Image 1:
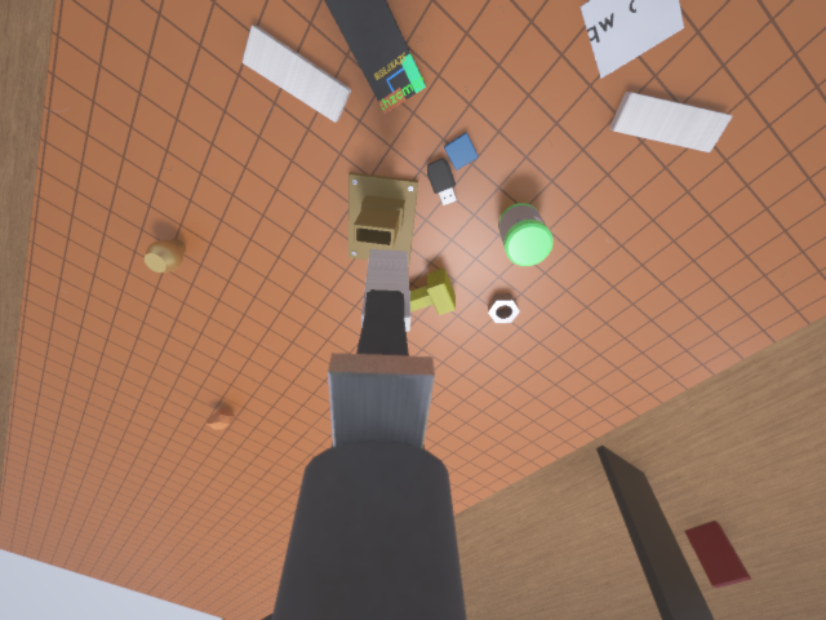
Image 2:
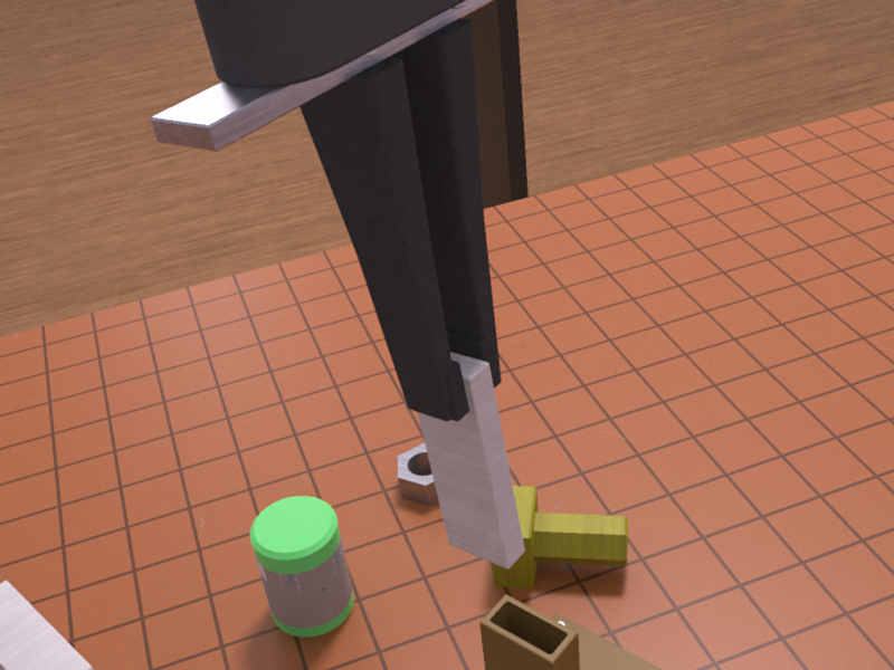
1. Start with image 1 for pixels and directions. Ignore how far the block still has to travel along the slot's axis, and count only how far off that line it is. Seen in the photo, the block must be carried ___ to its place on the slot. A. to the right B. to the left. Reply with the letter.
B
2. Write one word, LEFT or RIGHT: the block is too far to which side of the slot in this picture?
RIGHT
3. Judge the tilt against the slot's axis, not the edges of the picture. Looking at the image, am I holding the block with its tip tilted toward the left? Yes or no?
Yes
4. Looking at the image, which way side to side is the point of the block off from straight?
Left
